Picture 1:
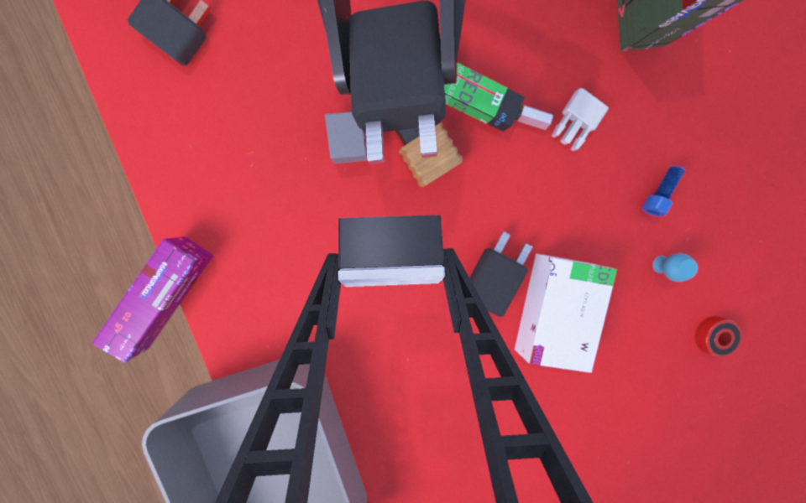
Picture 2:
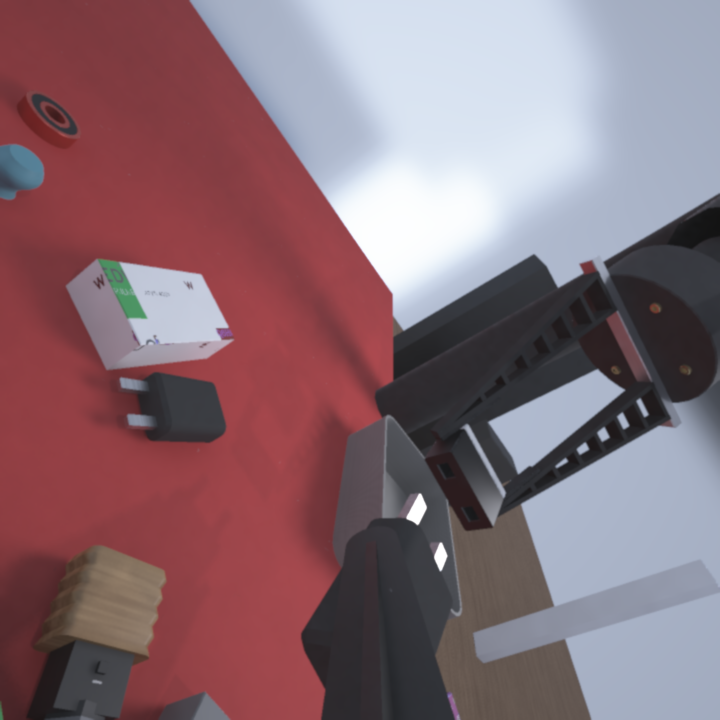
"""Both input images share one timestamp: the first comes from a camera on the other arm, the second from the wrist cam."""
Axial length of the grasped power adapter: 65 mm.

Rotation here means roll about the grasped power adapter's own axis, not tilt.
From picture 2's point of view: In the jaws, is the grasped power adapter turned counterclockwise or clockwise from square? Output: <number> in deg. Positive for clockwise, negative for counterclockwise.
-6
